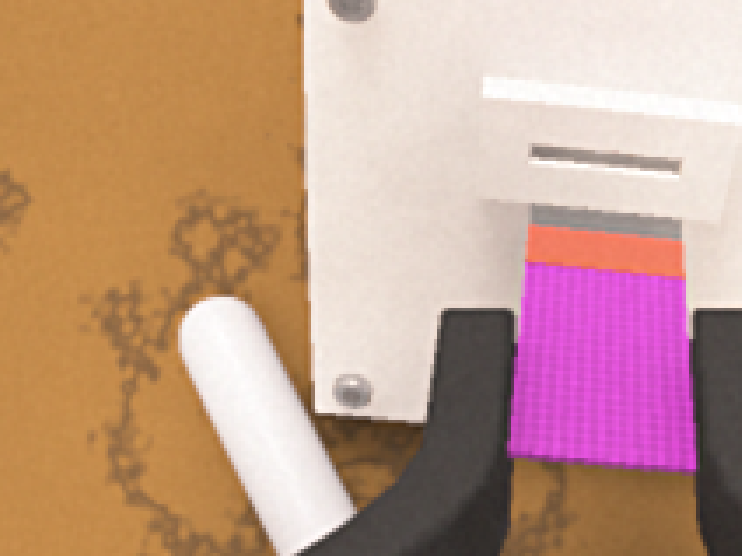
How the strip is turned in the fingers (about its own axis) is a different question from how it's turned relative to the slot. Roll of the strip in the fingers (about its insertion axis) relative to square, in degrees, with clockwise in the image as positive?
7°
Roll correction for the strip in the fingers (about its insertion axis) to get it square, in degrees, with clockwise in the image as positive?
-7°
